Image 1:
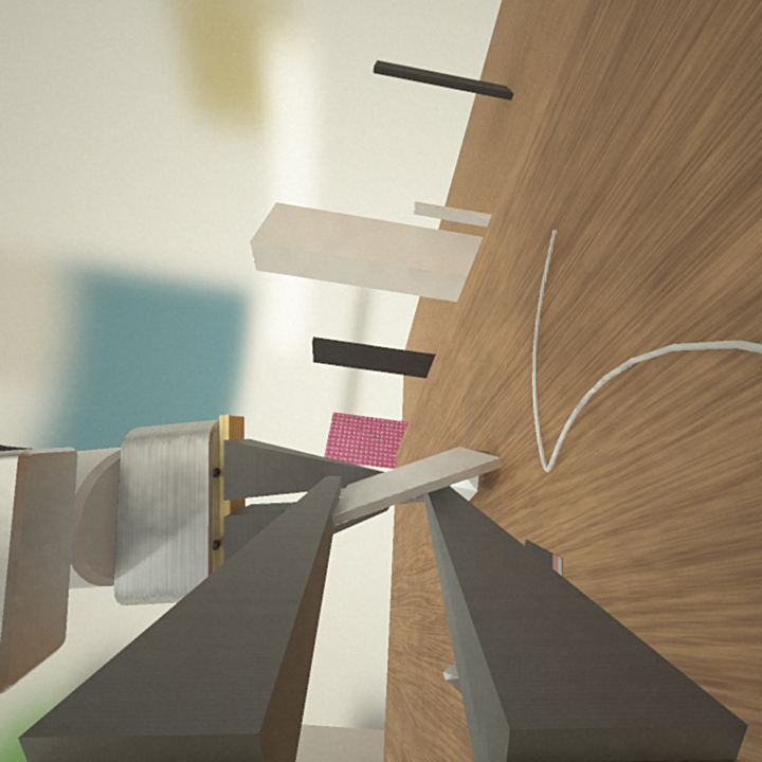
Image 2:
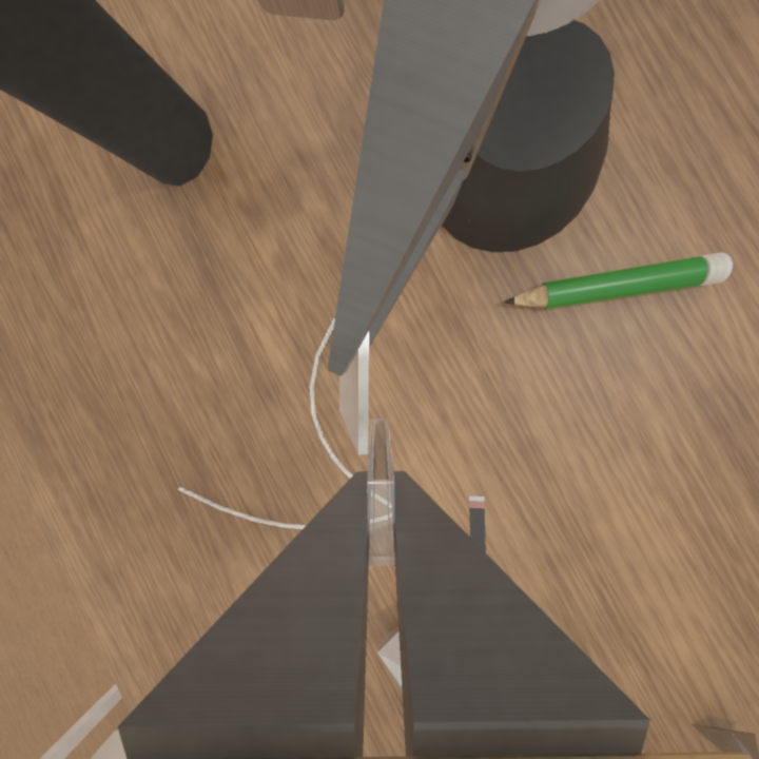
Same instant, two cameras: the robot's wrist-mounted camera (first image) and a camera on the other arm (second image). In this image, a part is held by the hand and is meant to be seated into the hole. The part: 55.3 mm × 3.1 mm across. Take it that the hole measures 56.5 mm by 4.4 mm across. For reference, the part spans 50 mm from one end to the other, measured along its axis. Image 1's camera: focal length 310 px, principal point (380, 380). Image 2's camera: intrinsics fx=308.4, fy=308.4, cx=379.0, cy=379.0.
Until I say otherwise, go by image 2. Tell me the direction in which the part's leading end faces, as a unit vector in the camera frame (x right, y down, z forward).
[-0.01, 0.99, 0.15]
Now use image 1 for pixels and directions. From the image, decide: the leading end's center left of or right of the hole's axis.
Right
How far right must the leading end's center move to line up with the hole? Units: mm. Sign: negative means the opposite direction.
-13.6
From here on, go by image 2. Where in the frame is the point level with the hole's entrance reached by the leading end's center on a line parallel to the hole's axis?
(350, 428)
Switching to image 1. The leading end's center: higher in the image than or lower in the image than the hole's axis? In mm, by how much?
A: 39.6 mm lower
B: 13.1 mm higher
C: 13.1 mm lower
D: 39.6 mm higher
B
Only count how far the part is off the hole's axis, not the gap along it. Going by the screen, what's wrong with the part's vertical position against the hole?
It's high
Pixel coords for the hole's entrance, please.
(375, 498)
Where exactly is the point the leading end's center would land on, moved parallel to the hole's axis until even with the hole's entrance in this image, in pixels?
(404, 468)
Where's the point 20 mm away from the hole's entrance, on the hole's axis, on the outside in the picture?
(374, 508)
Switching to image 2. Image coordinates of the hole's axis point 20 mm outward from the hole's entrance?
(379, 386)
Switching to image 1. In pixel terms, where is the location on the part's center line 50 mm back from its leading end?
(417, 491)
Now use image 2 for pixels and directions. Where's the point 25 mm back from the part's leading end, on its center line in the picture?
(350, 367)
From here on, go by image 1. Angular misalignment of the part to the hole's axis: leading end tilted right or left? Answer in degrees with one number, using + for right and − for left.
-1
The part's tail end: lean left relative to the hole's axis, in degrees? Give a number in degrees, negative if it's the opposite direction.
-1
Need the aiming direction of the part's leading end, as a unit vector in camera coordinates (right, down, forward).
[0.00, 0.14, 0.99]
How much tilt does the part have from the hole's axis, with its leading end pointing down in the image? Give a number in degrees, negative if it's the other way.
-1
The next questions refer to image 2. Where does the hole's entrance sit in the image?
(380, 441)
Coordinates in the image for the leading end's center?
(350, 428)
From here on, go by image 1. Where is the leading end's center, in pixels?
(405, 468)
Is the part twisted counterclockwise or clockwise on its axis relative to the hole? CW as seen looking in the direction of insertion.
Counterclockwise
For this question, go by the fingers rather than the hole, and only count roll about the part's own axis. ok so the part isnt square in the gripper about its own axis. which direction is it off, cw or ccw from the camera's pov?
ccw
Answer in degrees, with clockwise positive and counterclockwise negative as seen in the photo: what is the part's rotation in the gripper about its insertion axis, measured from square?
-18°
